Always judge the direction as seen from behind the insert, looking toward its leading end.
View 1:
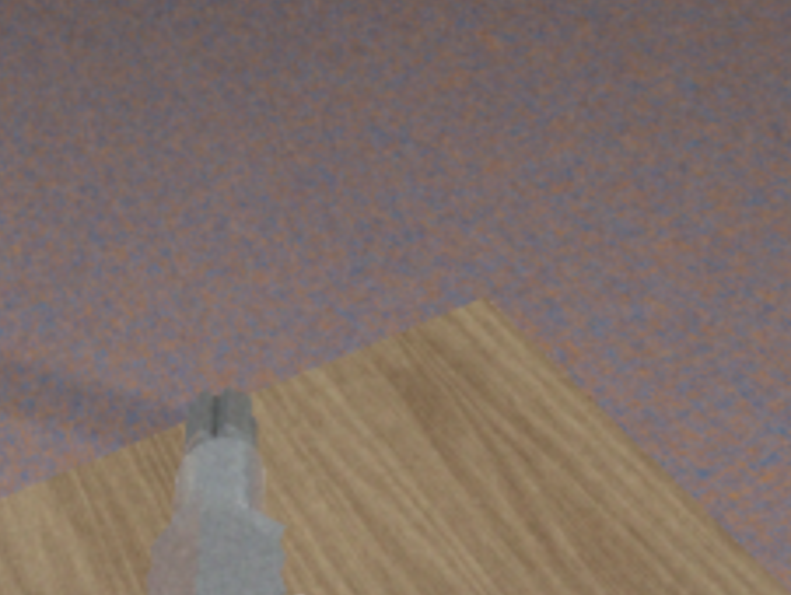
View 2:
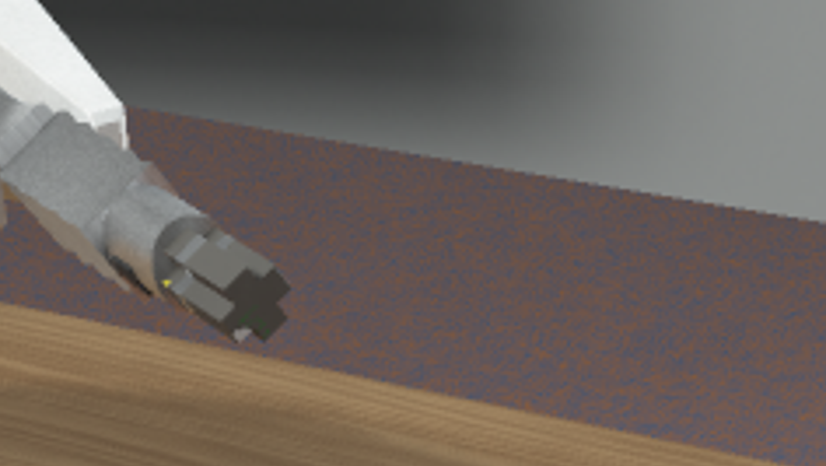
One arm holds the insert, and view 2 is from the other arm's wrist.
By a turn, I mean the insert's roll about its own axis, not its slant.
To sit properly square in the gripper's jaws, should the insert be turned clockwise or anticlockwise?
Anticlockwise
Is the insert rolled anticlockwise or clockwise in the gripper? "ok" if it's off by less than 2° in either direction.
Clockwise
